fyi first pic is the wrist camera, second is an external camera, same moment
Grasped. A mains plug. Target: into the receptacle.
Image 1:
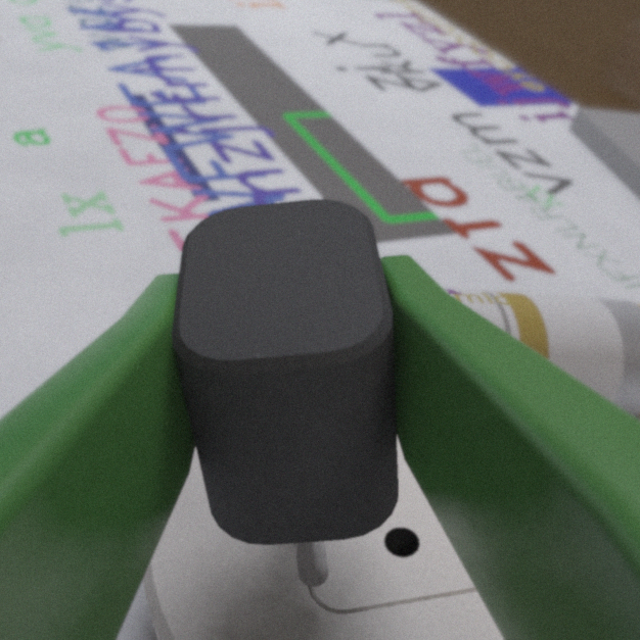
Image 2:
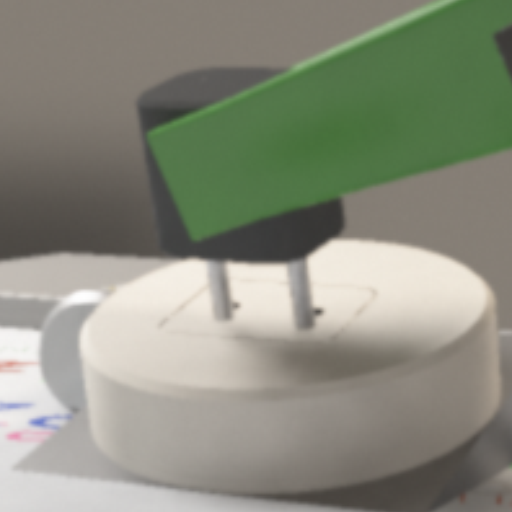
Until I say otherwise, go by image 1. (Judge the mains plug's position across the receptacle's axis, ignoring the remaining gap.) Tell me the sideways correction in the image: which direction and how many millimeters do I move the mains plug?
Right, 12 mm

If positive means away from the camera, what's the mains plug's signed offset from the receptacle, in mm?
-8 mm

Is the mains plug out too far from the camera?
No

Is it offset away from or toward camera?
Toward

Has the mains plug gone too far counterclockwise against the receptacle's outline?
No

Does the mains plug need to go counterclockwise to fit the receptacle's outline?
Yes

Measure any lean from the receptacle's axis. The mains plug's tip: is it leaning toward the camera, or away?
toward
